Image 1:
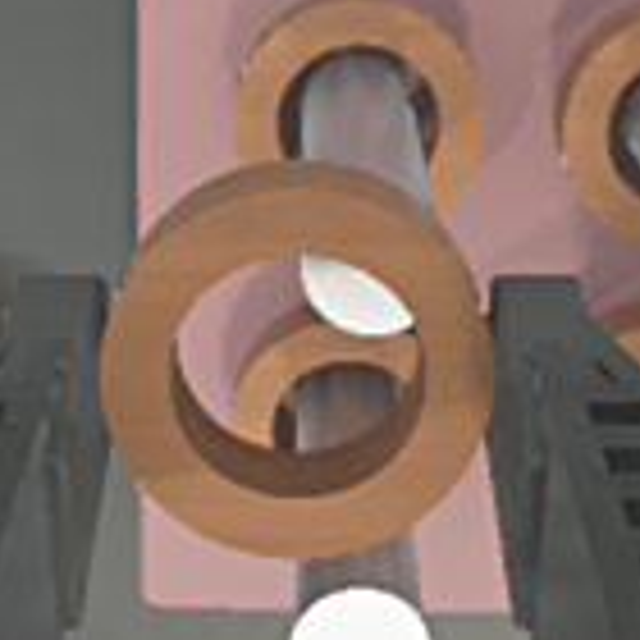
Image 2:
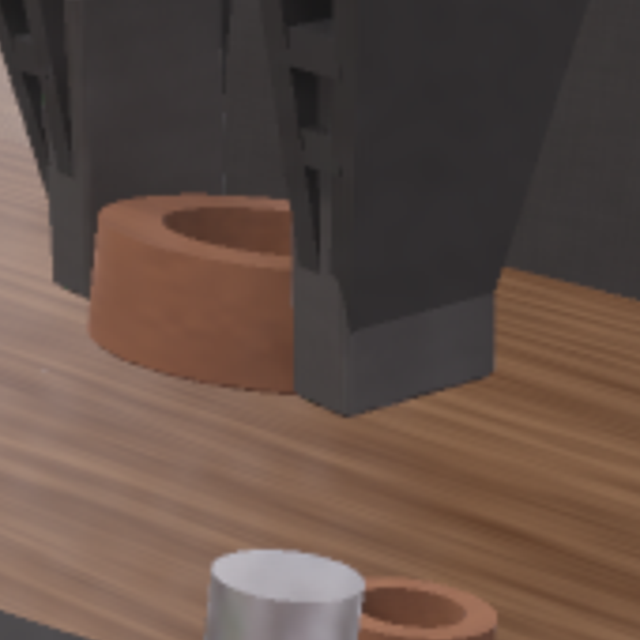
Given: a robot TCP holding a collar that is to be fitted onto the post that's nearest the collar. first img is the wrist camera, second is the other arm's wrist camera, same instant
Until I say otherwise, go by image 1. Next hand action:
Shift the collar 6.1 mm to the right. Then guide it straight on.
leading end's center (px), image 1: [298, 338]
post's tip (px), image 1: [374, 265]
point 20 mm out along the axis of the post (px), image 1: [384, 350]
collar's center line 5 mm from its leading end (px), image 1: [297, 361]
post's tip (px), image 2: [288, 575]
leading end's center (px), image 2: [262, 349]
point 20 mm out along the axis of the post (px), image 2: [319, 322]
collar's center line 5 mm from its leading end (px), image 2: [271, 285]
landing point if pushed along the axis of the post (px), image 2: [238, 550]
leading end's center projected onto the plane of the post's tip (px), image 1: [299, 270]
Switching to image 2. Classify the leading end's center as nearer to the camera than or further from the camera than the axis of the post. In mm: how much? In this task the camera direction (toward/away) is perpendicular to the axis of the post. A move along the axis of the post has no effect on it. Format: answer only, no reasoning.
further, 4.6 mm
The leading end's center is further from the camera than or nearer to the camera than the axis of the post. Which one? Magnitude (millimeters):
further, 4.6 mm
